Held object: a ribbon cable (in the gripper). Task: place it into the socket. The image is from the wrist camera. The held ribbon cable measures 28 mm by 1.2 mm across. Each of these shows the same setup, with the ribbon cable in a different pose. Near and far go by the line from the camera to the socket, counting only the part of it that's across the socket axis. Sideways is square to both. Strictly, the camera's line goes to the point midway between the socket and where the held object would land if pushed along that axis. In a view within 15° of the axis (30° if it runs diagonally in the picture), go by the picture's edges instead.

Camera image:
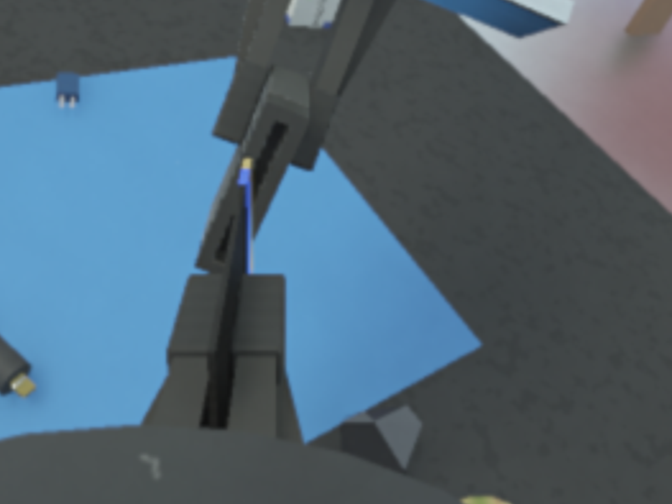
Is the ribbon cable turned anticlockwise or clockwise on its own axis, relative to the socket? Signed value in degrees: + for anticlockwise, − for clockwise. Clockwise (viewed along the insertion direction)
+23
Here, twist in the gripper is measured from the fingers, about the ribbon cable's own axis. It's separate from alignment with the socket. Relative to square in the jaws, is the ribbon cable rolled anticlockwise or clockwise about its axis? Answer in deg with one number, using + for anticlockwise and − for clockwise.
0
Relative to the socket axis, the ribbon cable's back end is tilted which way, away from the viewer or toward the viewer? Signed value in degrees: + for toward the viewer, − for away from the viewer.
+3

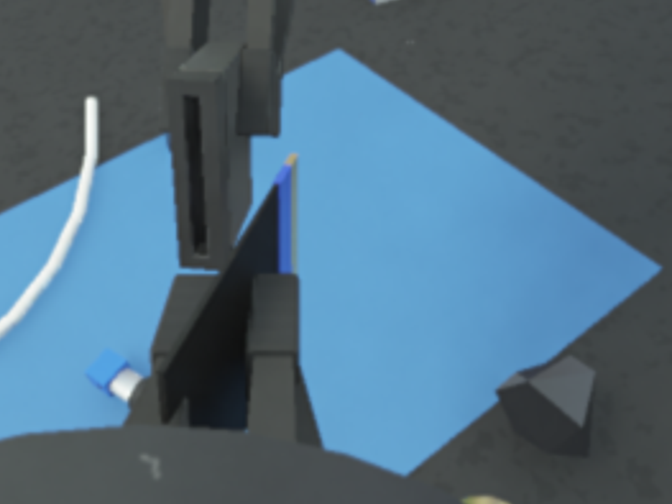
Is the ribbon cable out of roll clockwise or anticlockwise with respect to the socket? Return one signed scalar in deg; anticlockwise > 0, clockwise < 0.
0
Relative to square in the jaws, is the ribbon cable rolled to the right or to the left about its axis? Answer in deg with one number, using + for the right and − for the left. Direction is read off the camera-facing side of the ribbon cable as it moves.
0
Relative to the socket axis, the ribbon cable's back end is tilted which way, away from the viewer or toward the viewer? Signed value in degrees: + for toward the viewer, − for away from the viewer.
-2

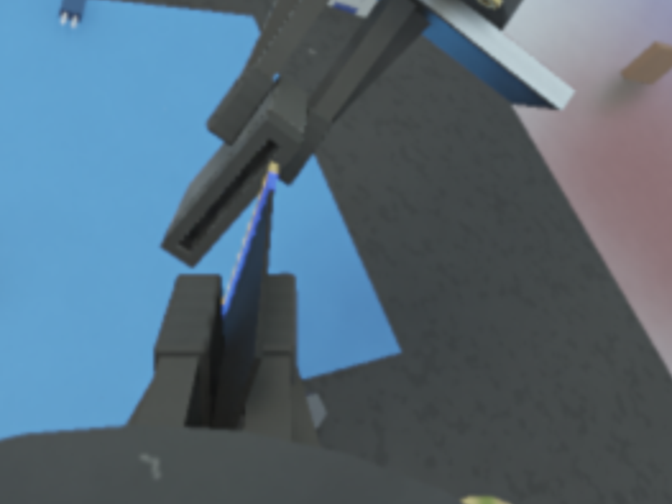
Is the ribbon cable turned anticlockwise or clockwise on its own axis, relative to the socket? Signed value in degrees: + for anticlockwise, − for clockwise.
+20
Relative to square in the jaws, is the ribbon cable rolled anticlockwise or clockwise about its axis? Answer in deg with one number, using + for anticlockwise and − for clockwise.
-18
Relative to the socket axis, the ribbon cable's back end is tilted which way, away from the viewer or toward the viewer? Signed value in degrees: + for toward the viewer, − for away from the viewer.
+8

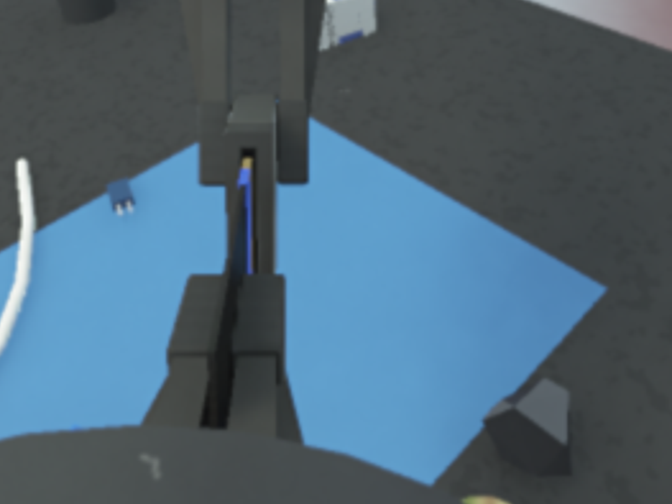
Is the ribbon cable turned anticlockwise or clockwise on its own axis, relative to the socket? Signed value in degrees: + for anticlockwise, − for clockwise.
0
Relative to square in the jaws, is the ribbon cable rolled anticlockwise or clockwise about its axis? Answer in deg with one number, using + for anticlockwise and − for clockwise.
0
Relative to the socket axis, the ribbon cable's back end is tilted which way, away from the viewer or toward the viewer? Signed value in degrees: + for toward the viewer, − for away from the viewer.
0

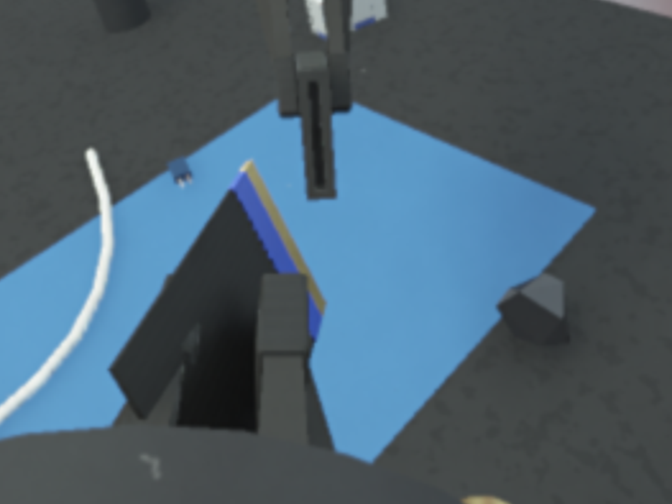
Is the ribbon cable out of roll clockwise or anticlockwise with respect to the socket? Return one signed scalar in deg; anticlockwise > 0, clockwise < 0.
+22
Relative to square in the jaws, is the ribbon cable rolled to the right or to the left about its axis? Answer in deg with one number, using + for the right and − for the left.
-27
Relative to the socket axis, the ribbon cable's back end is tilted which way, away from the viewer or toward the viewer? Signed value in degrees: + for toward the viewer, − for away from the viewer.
-2

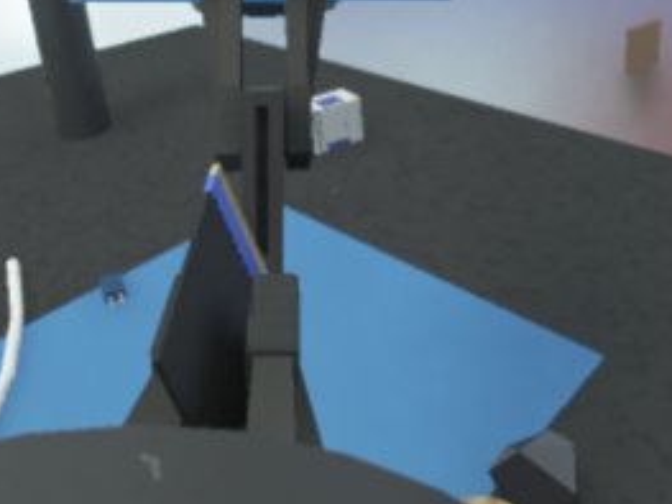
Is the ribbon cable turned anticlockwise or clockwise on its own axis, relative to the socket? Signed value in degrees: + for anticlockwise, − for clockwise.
+22
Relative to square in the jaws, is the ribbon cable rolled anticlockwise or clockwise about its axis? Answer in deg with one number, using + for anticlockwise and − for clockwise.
+22
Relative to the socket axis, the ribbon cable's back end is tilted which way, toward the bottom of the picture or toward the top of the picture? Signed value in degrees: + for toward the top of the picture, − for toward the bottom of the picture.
-13

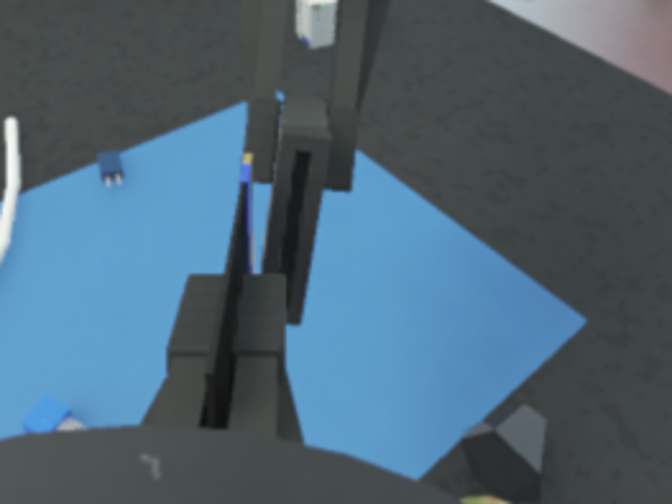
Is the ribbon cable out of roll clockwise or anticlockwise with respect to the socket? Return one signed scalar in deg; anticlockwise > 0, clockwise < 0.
+8
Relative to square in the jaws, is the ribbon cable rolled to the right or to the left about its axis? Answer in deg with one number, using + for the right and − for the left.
0
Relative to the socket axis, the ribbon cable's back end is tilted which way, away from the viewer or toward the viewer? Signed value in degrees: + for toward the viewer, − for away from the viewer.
-3

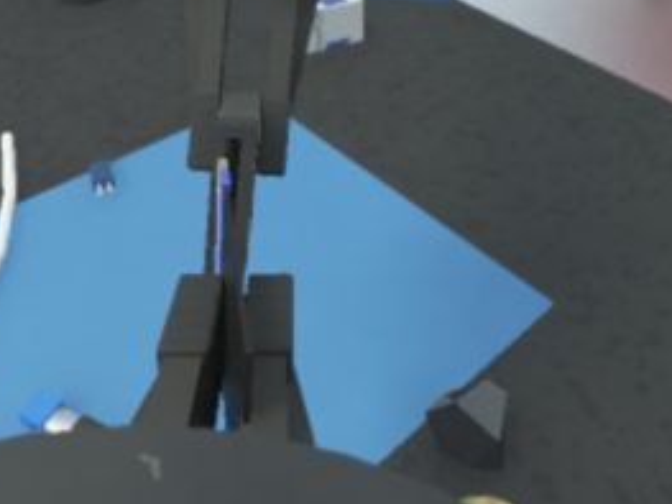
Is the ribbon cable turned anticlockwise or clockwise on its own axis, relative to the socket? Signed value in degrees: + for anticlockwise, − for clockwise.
+3
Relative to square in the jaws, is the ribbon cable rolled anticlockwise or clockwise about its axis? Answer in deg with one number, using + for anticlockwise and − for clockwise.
-3
